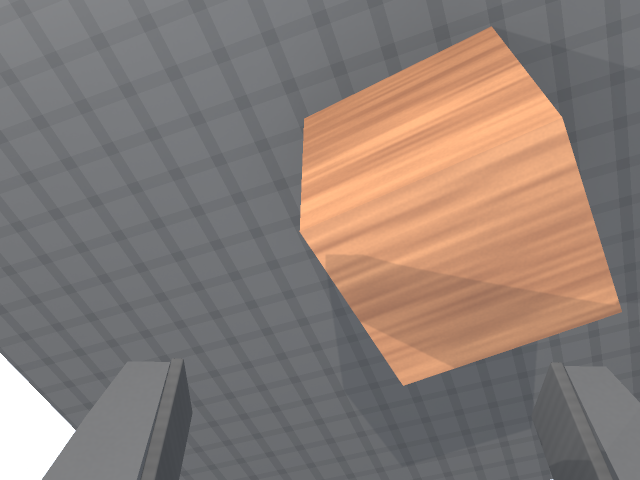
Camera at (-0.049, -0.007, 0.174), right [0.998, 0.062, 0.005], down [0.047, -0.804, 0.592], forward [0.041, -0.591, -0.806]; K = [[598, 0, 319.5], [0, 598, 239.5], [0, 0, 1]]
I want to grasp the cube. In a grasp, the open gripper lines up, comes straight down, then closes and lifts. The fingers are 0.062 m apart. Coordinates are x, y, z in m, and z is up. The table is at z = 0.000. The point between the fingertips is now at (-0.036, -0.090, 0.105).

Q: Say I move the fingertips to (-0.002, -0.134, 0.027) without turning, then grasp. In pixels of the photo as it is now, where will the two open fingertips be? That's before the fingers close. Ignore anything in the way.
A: (341, 290) and (530, 293)

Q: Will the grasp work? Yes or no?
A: No
